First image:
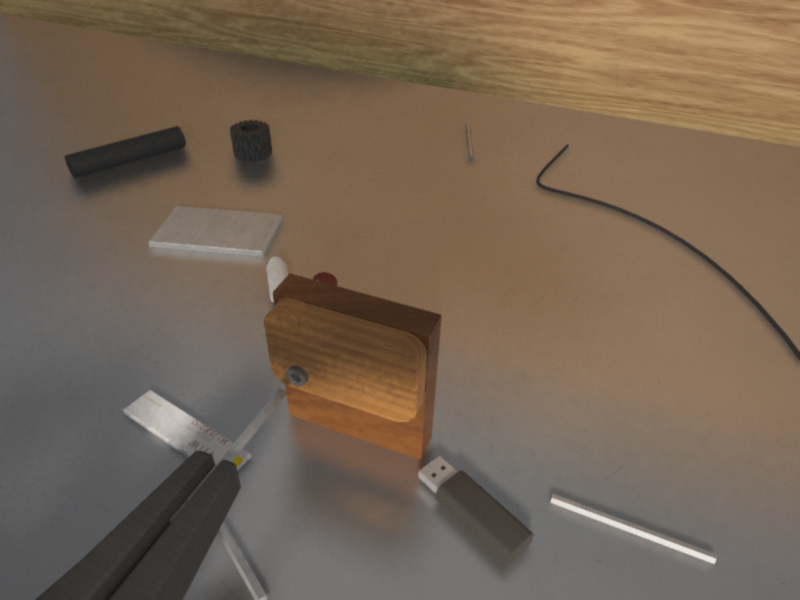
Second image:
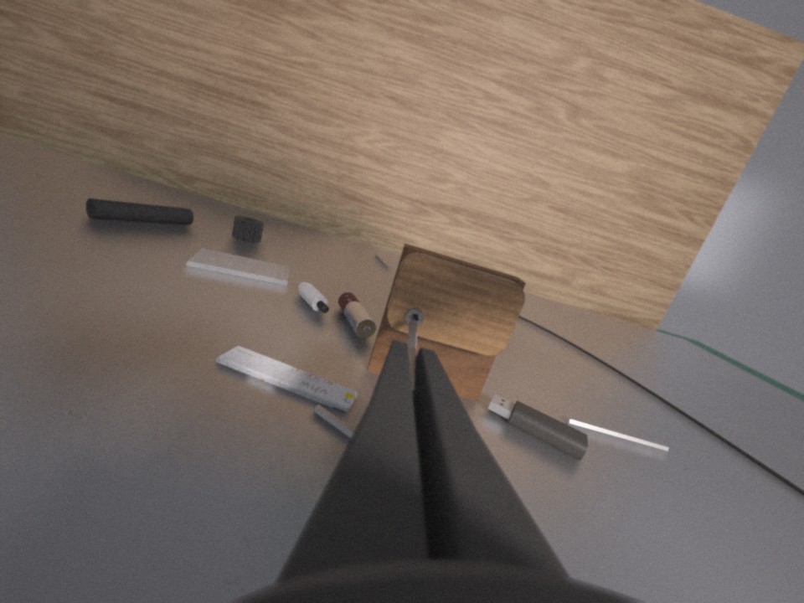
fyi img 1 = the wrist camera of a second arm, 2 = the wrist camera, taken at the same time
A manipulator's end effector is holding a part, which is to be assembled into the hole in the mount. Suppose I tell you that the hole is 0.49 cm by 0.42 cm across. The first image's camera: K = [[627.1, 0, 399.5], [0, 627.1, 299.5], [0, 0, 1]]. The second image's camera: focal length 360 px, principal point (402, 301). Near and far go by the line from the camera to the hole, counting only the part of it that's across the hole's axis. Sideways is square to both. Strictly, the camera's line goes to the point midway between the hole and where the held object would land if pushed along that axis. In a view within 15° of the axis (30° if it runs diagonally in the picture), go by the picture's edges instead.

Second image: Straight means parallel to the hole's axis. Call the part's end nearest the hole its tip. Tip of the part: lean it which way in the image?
Left
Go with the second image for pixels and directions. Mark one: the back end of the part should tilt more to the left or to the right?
right
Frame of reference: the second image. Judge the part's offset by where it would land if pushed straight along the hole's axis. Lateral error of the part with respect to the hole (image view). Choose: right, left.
Left
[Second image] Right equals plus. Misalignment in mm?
-1 mm
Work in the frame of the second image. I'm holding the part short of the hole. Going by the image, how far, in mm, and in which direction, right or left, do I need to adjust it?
1 mm, right
